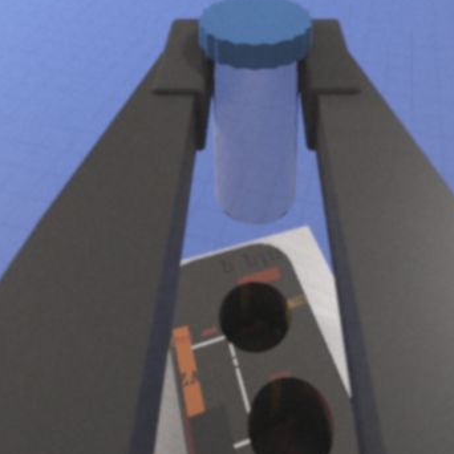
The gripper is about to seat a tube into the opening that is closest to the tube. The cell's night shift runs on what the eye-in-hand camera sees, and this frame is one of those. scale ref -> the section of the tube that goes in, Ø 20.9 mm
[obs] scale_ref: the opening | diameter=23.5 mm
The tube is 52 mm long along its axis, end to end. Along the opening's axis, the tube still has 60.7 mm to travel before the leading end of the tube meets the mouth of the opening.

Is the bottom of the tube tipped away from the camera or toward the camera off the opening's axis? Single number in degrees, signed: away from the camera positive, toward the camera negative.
-2
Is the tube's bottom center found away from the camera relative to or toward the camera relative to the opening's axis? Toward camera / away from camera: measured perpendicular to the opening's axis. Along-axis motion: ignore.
toward
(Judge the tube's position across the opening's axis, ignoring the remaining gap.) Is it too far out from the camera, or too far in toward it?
Too far in toward the camera, 10 mm.
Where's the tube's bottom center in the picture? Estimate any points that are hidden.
(255, 195)
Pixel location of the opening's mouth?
(254, 315)
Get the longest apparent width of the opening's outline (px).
73 px
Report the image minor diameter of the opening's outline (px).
71 px
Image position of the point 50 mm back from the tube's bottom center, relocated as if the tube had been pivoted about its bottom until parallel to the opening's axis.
(255, 28)
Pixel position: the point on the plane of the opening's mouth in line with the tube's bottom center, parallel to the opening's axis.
(256, 345)
